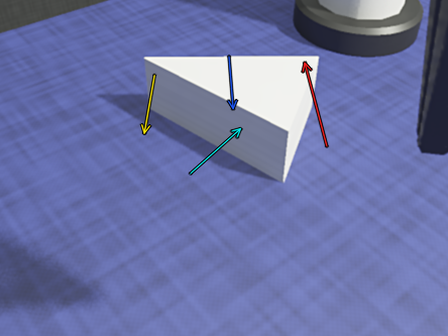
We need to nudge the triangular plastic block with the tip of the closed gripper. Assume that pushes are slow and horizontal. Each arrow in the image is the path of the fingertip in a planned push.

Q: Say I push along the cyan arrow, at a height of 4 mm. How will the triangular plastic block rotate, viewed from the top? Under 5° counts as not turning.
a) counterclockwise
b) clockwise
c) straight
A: c
